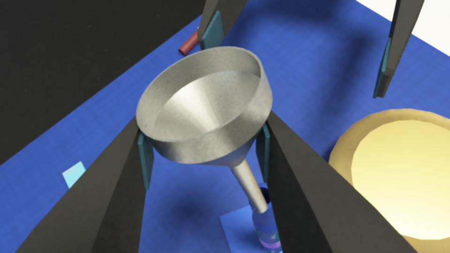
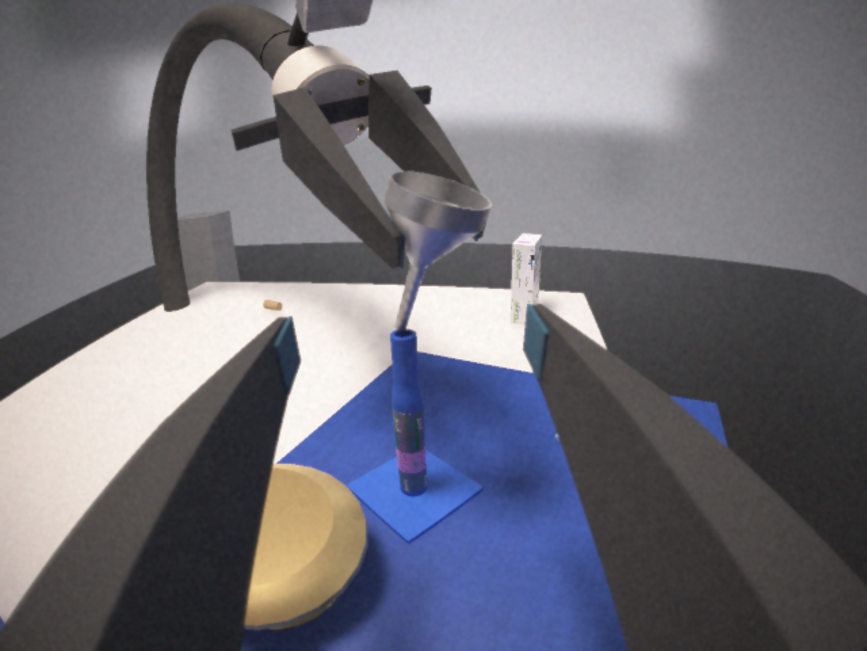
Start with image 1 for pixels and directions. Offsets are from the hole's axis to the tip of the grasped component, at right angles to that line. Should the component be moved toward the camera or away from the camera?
away from the camera
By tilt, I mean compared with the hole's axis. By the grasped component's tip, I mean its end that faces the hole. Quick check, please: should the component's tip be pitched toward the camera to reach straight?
No
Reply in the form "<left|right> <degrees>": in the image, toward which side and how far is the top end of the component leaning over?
left 8
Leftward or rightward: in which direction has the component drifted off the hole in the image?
Leftward
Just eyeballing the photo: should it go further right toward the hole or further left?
It should go further right.
